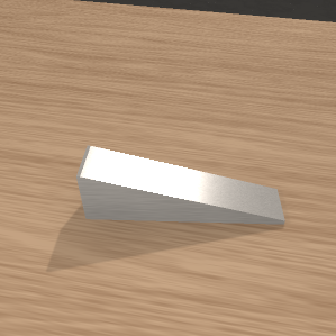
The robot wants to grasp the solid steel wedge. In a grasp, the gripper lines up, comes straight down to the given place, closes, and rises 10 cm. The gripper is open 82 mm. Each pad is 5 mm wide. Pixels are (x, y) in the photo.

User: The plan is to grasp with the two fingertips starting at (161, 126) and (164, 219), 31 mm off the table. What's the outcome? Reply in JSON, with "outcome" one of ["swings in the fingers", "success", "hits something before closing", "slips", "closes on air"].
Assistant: {"outcome": "closes on air"}
